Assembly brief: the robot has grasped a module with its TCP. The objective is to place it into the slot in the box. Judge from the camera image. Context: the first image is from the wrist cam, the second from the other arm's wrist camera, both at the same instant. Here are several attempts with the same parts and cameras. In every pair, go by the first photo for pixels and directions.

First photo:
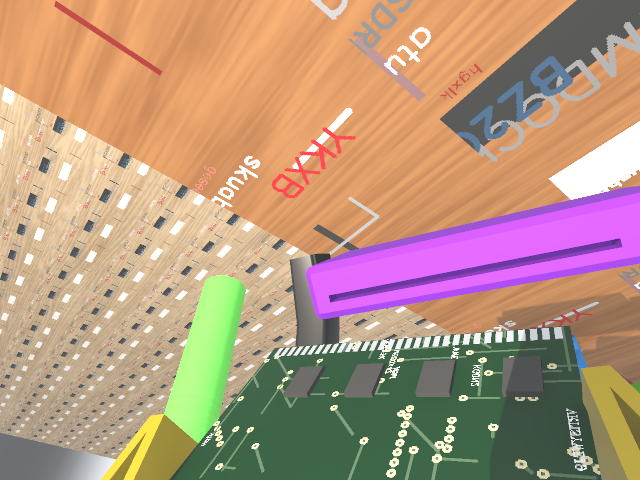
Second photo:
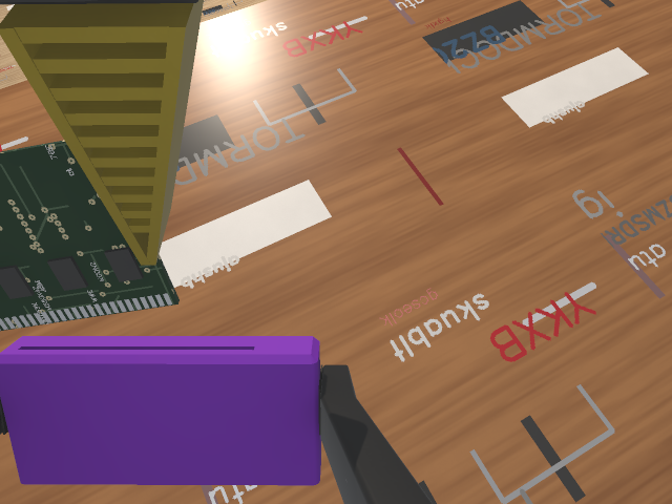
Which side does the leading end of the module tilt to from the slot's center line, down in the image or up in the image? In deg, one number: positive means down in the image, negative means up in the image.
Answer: -18.1

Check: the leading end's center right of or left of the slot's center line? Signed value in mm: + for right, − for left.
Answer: -12.4

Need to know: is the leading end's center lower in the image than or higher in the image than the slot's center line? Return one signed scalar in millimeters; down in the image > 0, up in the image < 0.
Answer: 13.6

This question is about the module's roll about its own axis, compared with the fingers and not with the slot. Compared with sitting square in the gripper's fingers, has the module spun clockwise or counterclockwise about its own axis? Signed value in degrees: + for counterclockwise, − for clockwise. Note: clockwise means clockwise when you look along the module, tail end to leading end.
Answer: 1.4

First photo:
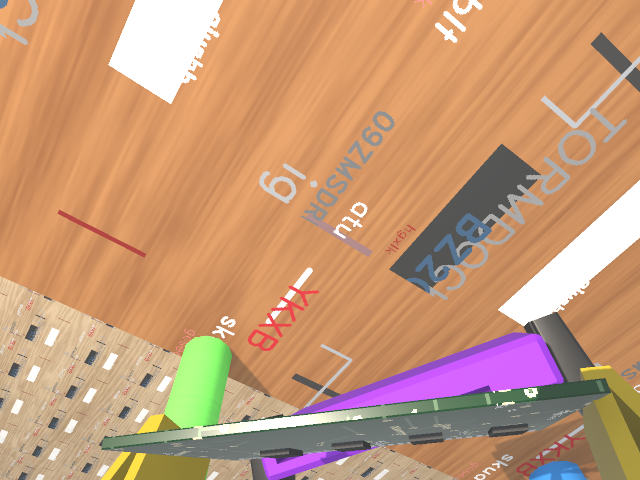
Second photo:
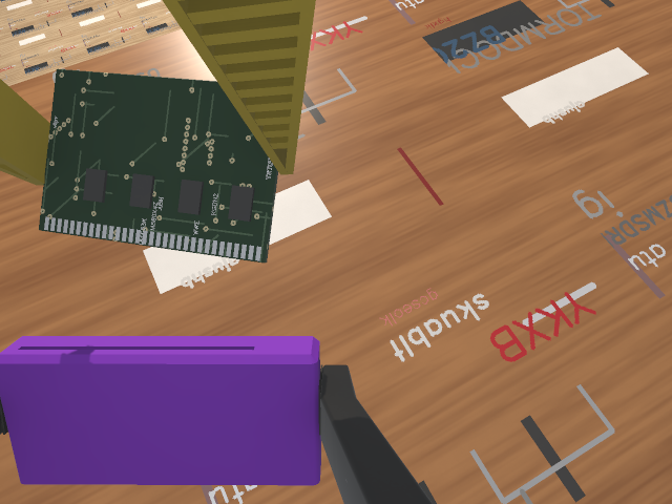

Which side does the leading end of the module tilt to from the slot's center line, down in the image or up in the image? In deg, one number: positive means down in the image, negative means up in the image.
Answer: 17.3

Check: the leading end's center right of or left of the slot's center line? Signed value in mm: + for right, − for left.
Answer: 5.5

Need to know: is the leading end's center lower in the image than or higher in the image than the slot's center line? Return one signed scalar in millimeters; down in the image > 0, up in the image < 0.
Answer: -3.4

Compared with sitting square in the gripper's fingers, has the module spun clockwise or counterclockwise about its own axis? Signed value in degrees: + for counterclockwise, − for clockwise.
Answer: 2.3
